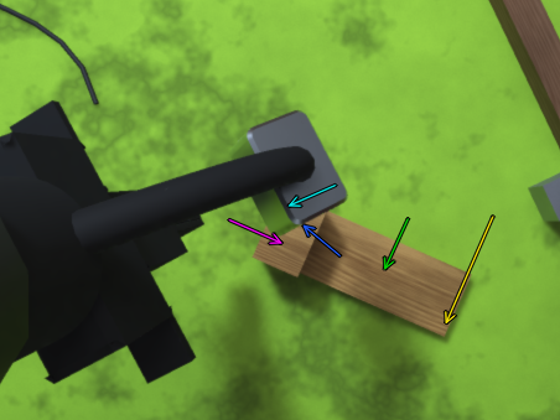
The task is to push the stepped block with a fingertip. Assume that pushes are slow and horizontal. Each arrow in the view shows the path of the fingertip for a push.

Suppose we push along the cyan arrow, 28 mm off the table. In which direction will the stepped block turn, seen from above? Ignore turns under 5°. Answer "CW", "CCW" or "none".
CCW
